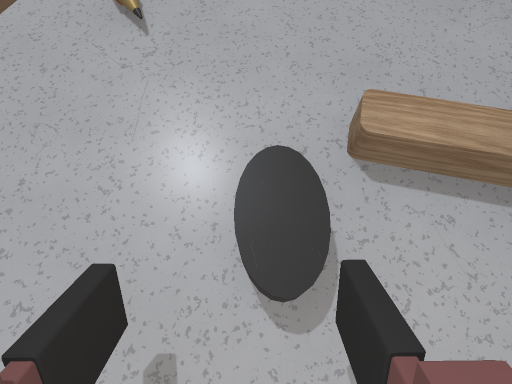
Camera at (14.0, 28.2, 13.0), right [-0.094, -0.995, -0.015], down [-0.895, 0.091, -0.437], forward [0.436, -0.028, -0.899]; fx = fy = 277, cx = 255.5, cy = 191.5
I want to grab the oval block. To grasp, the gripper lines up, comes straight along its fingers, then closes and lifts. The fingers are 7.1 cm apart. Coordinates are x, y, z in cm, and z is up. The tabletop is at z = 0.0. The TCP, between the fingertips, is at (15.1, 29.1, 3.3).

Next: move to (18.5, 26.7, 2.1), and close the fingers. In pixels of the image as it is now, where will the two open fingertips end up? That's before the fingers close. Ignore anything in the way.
(199, 207) and (367, 204)

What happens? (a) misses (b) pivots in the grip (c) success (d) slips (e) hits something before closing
c

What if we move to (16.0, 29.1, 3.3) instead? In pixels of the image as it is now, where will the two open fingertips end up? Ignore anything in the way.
(125, 265) and (331, 262)

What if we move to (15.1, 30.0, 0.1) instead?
(134, 304) and (299, 302)

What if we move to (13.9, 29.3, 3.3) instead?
(112, 336) and (340, 333)

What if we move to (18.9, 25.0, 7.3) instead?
(228, 111) and (495, 106)

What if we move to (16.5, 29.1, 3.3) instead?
(127, 252) and (328, 248)

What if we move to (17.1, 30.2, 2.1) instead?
(114, 247) and (292, 245)
